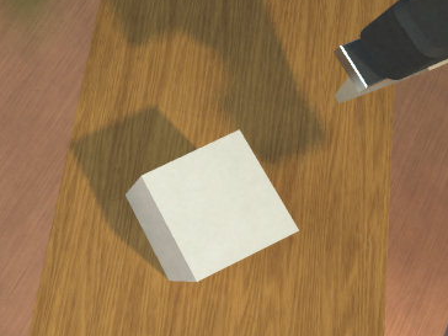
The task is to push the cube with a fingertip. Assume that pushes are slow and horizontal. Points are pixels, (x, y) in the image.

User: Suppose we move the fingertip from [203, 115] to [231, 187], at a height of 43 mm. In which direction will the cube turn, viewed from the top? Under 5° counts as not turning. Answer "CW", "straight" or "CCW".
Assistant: CW
